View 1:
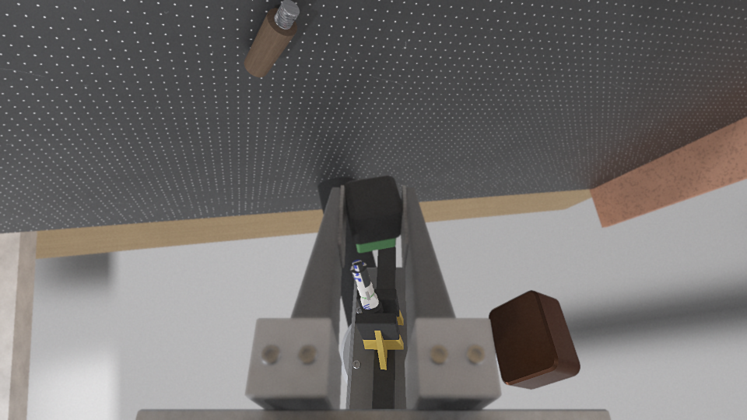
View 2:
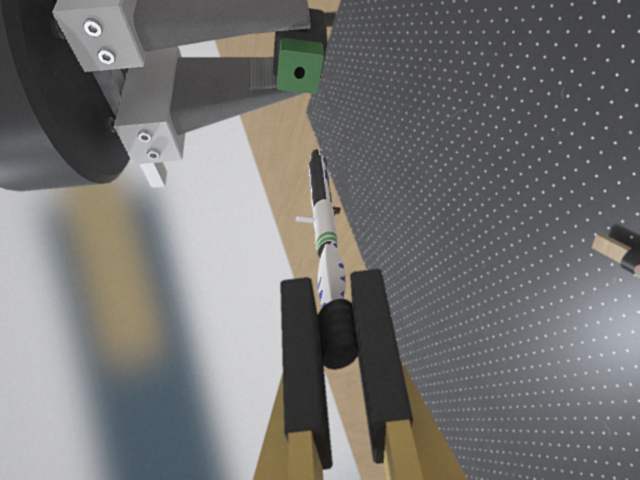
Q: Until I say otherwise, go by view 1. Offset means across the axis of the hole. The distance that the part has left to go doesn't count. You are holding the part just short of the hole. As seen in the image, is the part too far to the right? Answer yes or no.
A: No
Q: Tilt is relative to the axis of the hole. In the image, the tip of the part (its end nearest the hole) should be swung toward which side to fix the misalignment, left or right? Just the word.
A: right
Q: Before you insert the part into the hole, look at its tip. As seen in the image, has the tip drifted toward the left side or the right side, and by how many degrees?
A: The left side, 6 degrees
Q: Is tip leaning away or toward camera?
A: toward
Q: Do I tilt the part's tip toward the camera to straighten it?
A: No.
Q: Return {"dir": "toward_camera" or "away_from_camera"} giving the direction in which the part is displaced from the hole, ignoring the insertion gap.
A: {"dir": "away_from_camera"}
